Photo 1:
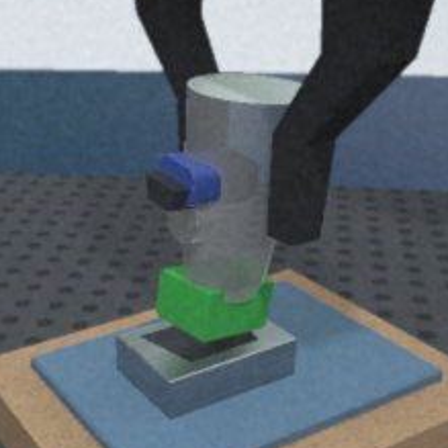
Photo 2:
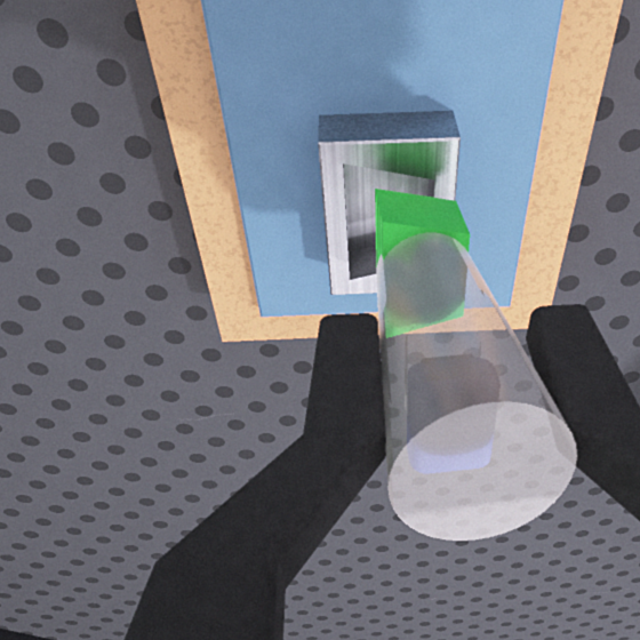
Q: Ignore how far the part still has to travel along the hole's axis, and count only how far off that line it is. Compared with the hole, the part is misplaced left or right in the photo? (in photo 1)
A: Right
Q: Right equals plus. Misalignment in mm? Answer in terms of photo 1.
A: 3 mm
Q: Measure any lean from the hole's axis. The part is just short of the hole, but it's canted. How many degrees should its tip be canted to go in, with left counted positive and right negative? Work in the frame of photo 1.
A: -6.3°
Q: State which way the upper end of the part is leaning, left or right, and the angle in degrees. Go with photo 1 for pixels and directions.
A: Right, 6.3 degrees
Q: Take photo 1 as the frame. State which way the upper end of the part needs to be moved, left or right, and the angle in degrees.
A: Left, 6.3 degrees
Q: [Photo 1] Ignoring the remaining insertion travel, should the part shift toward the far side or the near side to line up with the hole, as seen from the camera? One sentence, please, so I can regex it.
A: It should shift toward the far side.
